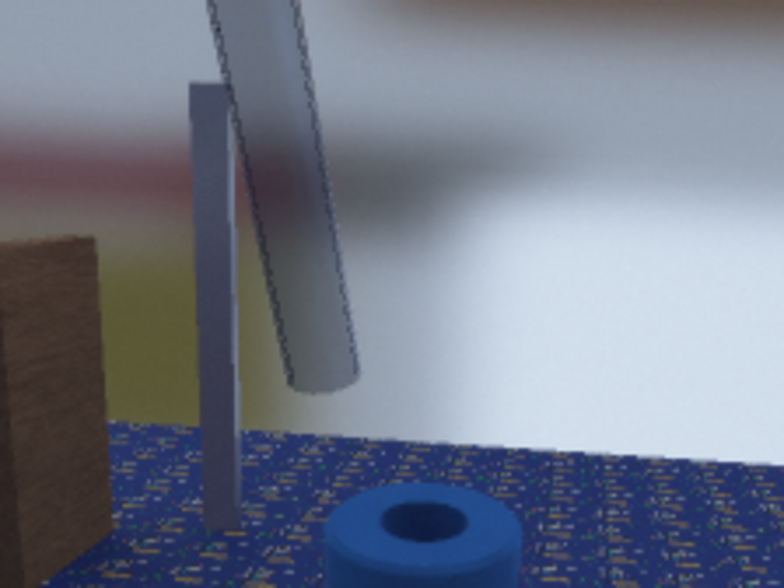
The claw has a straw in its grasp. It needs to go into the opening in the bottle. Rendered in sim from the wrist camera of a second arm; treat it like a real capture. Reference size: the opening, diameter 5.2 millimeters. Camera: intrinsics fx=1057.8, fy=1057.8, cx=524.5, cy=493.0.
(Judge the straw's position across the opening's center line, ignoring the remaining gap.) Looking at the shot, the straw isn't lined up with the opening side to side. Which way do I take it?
Right
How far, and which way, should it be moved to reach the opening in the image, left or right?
5.9 mm right
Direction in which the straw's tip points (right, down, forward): [0.06, 0.82, 0.57]
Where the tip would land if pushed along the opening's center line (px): [326, 466]
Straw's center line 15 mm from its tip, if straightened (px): [320, 121]
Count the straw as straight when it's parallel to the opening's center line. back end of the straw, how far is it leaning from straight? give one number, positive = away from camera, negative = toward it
-8°
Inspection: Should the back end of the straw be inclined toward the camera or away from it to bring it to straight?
The back end should be inclined 8° away from the camera.
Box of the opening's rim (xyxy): [379, 501, 468, 542]
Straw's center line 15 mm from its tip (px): [277, 130]
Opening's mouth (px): [424, 521]
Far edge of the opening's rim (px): [422, 501]
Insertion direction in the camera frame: [-0.06, 0.90, 0.43]
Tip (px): [324, 376]
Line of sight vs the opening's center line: 63°
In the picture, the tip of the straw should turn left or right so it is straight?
left
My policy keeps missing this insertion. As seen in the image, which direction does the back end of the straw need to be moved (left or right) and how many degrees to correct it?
Right, 8 degrees
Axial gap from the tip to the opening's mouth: 6.1 mm
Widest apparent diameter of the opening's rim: 89 px
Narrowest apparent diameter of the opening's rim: 40 px
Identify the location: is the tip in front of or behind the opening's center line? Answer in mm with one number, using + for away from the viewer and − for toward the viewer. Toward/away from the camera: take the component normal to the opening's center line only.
7.8
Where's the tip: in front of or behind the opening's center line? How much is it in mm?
Behind, 7.8 mm
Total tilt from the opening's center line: 12°
